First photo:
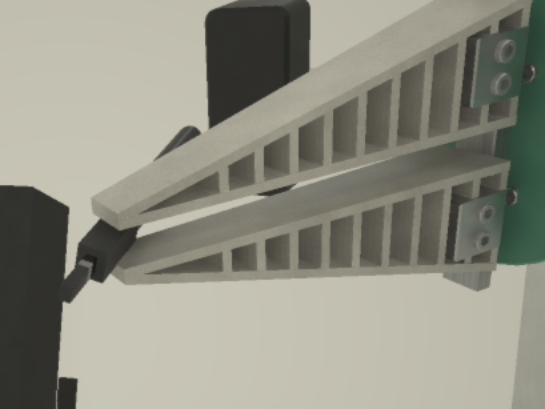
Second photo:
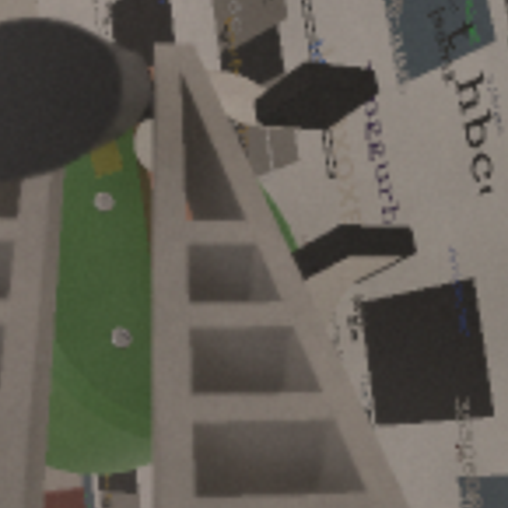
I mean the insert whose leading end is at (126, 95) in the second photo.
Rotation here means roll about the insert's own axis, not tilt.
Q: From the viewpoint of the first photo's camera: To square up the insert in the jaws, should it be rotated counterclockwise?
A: Yes
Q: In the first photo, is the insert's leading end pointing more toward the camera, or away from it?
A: Toward
